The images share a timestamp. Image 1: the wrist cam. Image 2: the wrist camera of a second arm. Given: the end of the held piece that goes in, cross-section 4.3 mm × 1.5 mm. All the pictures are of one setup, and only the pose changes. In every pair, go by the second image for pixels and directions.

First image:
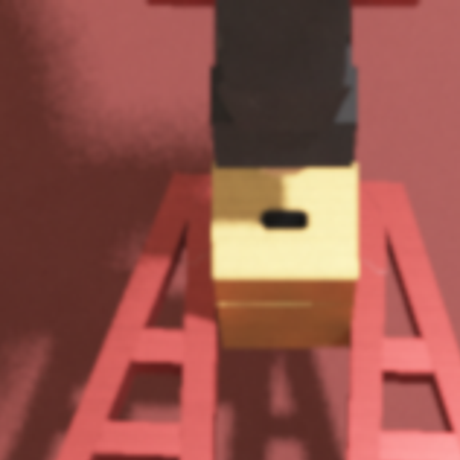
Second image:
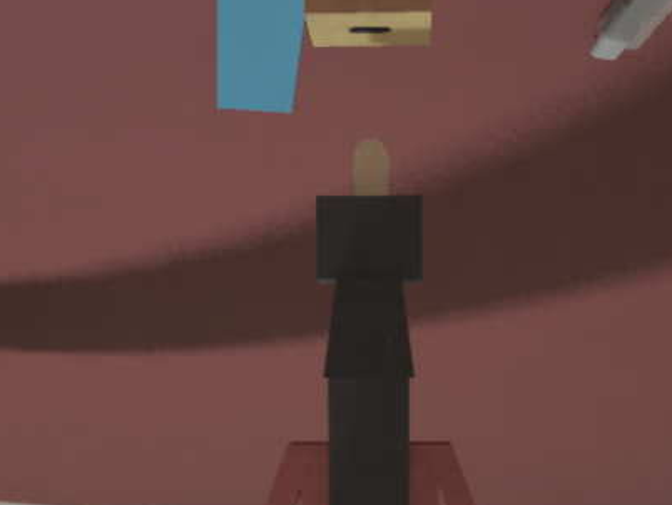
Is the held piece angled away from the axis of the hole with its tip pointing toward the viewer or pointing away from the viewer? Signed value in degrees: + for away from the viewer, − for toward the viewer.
0
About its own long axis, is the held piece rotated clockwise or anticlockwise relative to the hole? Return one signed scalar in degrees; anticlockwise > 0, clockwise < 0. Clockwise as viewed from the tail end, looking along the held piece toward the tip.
0
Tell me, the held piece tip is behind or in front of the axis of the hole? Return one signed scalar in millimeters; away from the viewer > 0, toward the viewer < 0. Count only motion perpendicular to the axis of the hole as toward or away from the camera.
-0.1

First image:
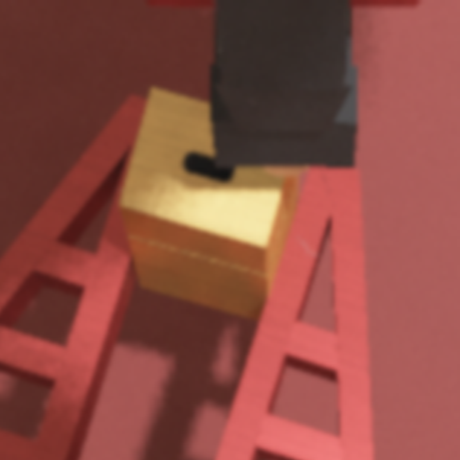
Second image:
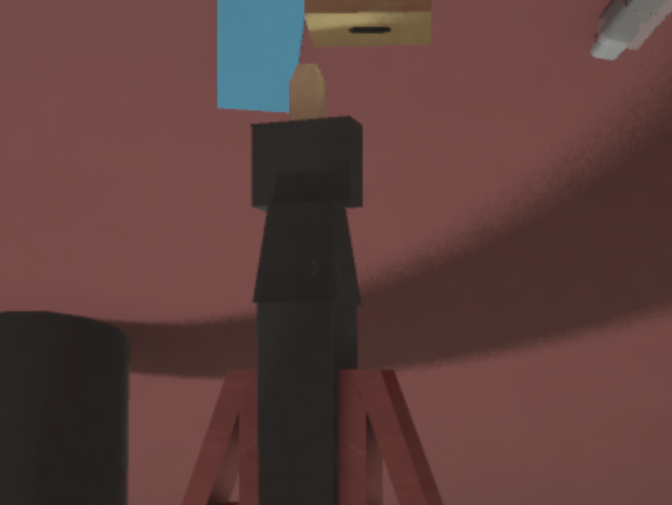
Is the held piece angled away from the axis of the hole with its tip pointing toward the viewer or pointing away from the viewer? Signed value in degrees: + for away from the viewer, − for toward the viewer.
0
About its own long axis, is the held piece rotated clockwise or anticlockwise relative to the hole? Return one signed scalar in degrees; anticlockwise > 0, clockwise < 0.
16
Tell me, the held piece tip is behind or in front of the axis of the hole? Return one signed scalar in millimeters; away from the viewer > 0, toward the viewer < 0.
0.7

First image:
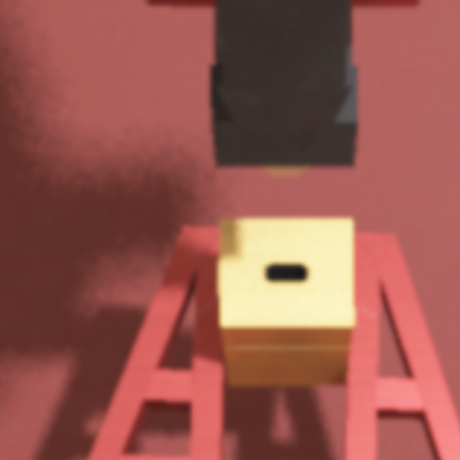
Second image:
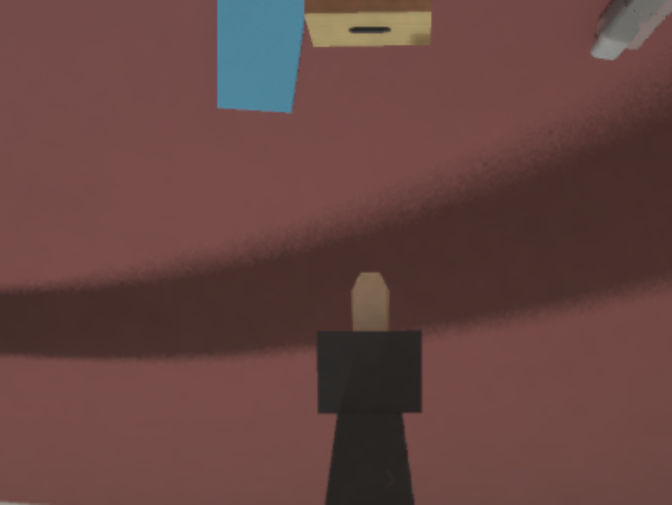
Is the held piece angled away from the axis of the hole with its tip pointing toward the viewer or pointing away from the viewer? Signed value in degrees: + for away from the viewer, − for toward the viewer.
0
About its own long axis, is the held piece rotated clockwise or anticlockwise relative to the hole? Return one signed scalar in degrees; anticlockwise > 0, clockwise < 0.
0
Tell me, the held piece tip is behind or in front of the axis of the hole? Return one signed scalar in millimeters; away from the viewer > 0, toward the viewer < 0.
0.0

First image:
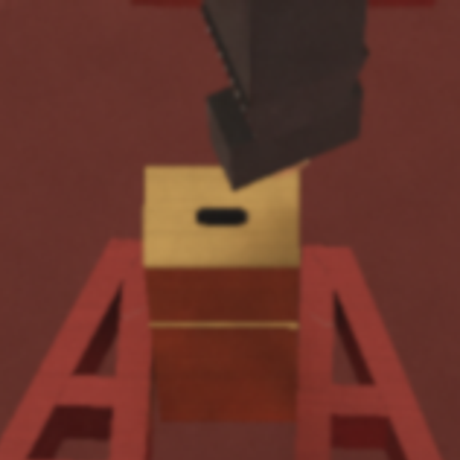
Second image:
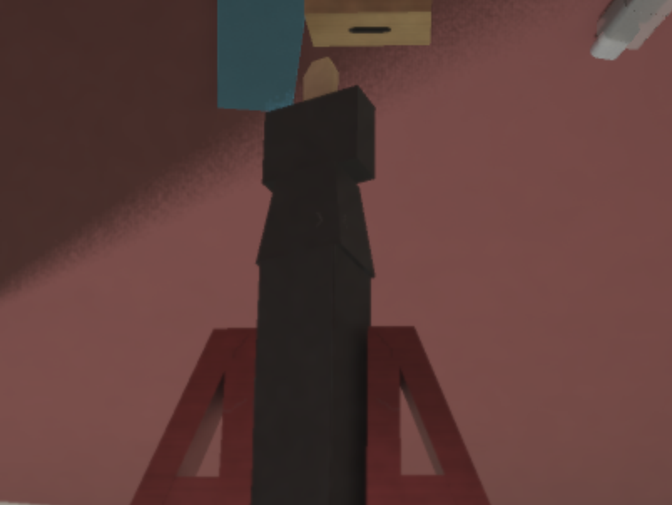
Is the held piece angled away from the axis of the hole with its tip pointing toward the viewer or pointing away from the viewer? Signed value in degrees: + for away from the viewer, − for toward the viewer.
22
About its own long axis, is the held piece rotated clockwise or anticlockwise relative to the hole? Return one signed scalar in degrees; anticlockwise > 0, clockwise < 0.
23
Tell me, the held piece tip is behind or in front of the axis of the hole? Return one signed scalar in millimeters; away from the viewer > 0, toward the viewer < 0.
3.3

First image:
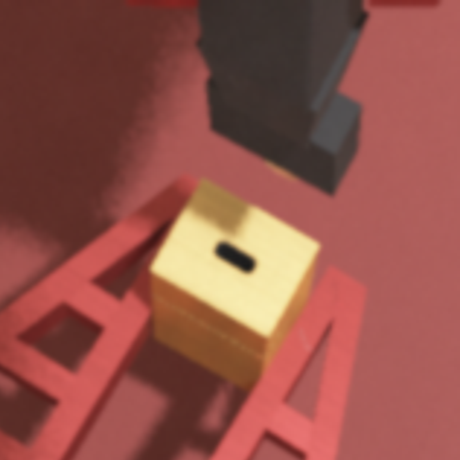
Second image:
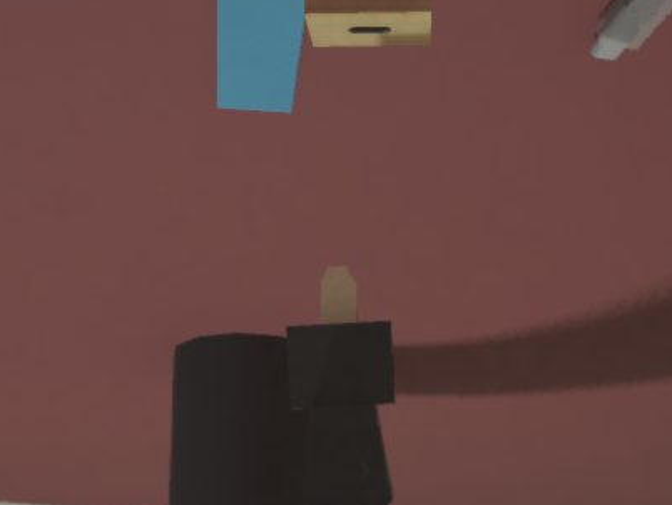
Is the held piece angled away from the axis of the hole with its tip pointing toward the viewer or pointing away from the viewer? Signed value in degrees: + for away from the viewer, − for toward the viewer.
2
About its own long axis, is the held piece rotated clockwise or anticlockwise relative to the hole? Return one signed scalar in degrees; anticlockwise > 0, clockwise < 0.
1
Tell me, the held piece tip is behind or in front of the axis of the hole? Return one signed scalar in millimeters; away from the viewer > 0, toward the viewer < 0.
0.6

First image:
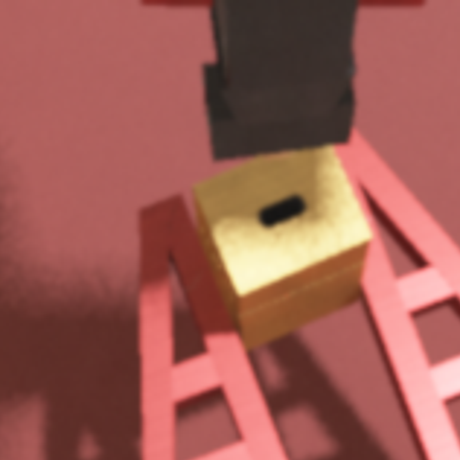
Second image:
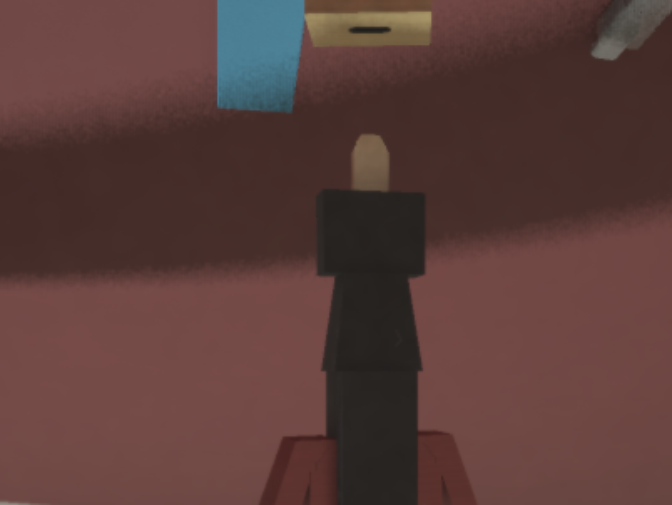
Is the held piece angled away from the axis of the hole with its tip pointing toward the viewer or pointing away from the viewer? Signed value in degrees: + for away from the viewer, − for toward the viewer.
0
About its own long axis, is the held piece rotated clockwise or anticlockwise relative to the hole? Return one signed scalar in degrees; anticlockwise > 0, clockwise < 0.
-16
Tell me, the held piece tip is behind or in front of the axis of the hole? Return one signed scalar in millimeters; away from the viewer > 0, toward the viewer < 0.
1.6
